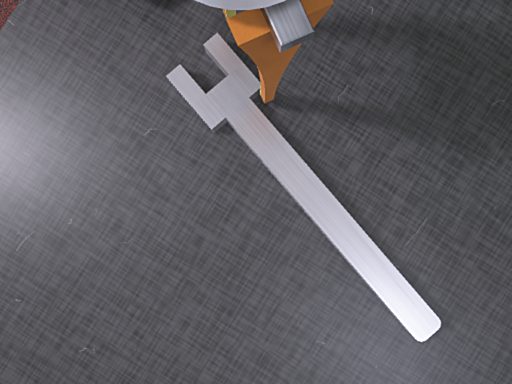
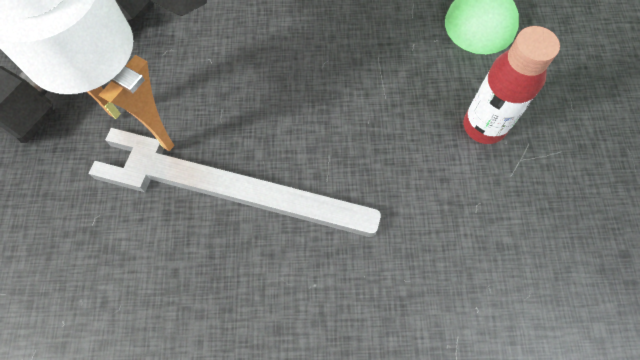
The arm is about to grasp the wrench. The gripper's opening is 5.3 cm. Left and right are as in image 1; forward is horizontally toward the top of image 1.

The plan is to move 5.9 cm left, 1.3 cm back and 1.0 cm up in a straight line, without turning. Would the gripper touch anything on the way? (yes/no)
yes
